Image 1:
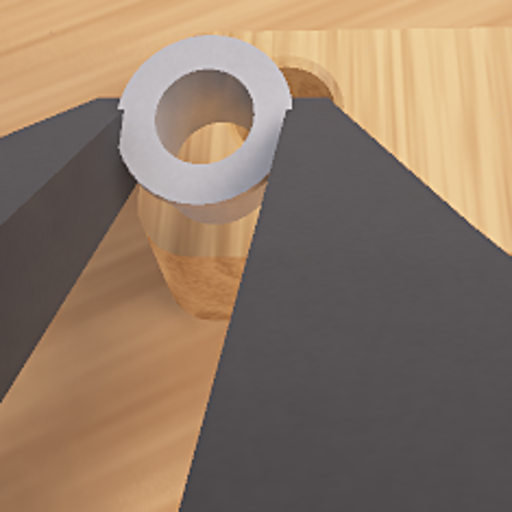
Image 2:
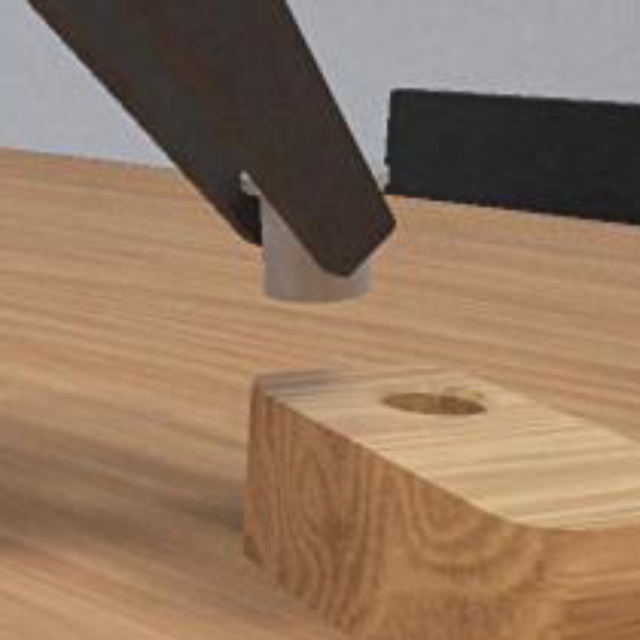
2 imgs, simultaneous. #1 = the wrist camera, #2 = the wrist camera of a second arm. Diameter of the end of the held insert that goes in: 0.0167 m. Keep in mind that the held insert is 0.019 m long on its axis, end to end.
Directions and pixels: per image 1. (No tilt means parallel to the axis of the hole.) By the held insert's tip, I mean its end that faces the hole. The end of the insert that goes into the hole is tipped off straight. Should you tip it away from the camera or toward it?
toward

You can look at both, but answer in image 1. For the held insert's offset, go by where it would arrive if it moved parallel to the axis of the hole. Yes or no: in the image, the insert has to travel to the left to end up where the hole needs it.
No

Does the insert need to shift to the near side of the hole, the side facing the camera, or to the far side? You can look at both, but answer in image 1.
far
